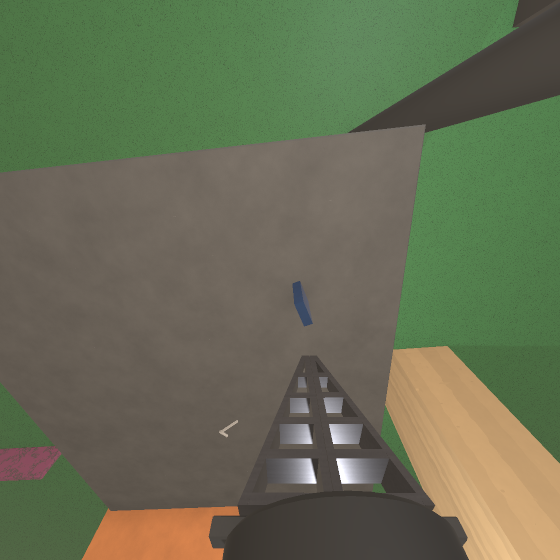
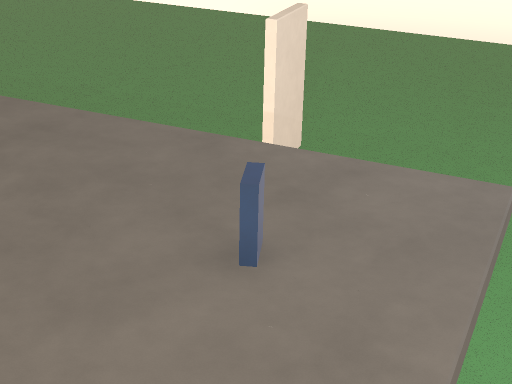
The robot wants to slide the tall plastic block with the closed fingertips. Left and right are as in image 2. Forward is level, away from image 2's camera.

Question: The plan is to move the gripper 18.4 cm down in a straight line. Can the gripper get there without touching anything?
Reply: Yes
